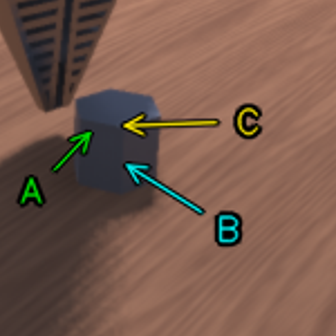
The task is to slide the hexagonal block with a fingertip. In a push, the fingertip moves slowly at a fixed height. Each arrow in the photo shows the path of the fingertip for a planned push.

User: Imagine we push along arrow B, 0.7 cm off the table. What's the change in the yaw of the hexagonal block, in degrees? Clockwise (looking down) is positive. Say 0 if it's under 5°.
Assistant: 0
